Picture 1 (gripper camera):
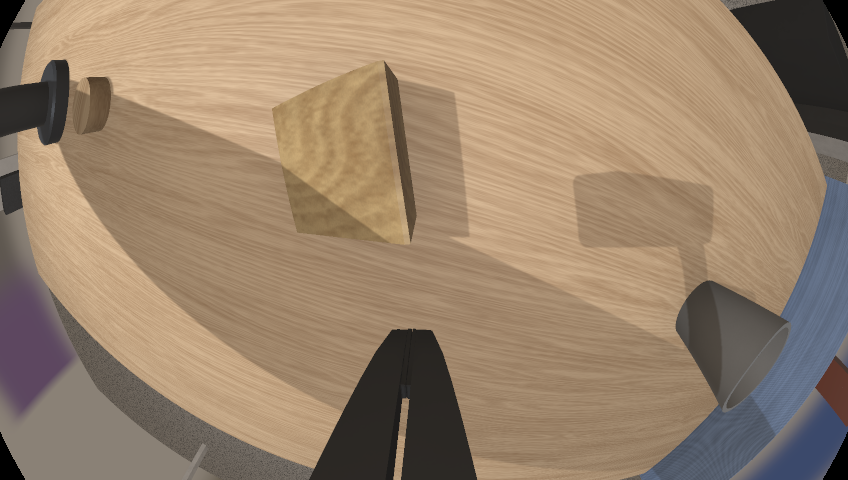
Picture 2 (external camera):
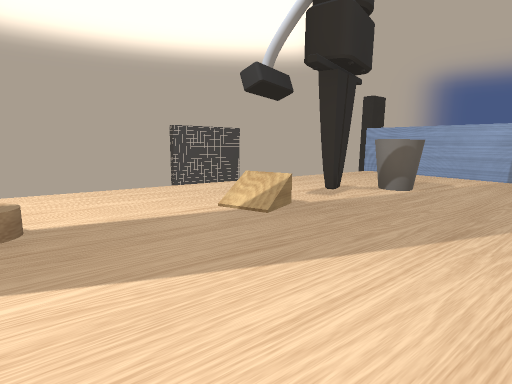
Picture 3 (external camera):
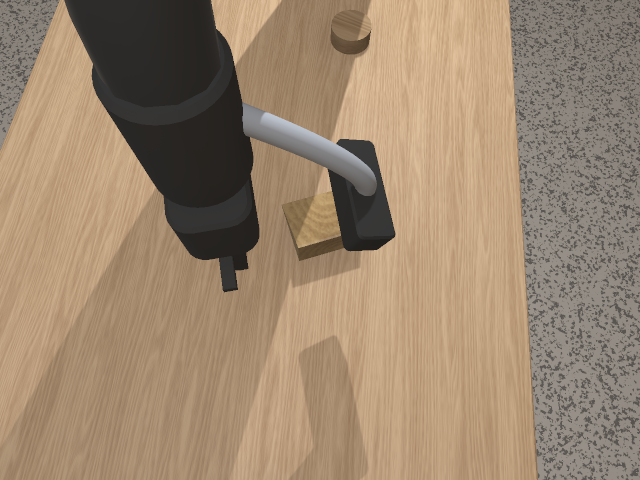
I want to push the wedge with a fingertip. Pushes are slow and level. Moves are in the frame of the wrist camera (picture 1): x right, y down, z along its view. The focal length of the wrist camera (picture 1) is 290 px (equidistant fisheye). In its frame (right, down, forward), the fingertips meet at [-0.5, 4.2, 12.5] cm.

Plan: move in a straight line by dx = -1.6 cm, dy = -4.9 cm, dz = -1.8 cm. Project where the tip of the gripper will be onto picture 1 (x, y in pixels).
[368, 221]

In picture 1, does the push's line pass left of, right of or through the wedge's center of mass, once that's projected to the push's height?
Through it

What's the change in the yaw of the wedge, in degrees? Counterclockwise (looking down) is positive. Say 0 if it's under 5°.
0

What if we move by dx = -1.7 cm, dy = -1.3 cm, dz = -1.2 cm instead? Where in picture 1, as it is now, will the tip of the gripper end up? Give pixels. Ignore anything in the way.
[368, 312]

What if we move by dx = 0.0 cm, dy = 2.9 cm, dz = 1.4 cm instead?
[414, 377]

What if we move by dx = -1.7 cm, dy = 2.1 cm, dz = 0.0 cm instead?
[377, 374]
